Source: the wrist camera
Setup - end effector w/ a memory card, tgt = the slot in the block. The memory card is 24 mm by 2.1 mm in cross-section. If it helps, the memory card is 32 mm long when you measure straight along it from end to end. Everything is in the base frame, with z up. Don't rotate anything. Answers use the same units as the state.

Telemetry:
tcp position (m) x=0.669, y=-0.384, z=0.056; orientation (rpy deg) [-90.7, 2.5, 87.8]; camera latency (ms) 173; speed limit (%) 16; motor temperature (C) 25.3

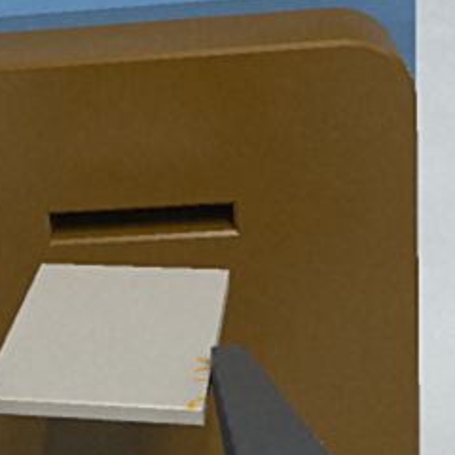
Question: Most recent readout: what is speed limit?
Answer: 16%
